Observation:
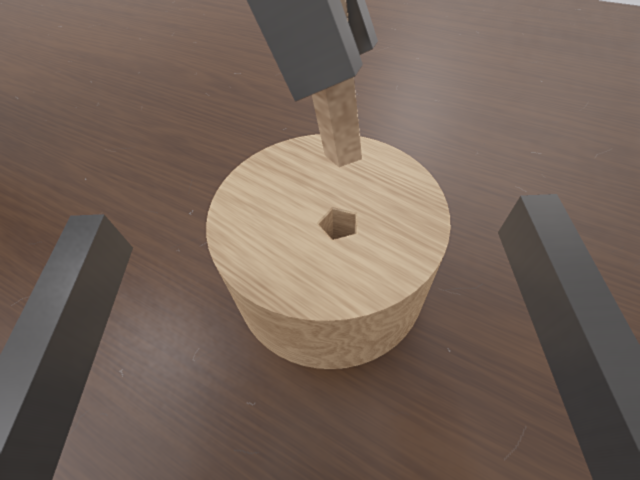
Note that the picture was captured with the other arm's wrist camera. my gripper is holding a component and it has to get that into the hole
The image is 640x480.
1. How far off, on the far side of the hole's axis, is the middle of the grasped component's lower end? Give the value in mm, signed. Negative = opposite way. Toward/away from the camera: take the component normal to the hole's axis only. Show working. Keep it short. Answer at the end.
Tip at (344, 153), hole at (339, 223)
Gap along the axis ≈ 25.7 mm
Pushed straight in, it lands at (344, 205)
Its miss has a component of 17.7 px further from the camera
Scale that way ≈ 1.98 px/mm
Offset = 17.7 / 1.98 = 8.9 mm
Final answer: 8.9

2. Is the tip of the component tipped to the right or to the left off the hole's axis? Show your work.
Tip at (344, 153)
20 mm back along its center line: (336, 99)
If it were straight, that would be at (345, 97)
The difference has a component of 9.0 px to the left
At about 3.5 px/mm, that's 9.0 / 3.5 = 2.6 mm
Its rear end leans asin(2.6 / 20) = 7° that way, so its tip points to the right
Final answer: right

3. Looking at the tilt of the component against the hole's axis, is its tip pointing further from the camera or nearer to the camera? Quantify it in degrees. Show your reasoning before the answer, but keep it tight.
If it were straight, the component would be seen about 50° from end-on
It's seen about 49° from end-on
Its rear end leans 50 - 49 = 1° nearer to the camera, so its tip points further from the camera
Final answer: 1° further

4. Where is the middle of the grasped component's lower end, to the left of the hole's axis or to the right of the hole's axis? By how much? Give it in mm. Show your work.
Tip at (344, 153), hole at (339, 223)
Gap along the axis ≈ 25.7 mm
Pushed straight in, it lands at (344, 205)
Its miss has a component of 5.0 px to the right
Scale that way ≈ 2.61 px/mm
Offset = 5.0 / 2.61 = 1.9 mm
Final answer: 1.9 mm right
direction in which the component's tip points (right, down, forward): [0.18, 0.57, 0.80]
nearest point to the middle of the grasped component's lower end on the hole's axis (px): (338, 171)
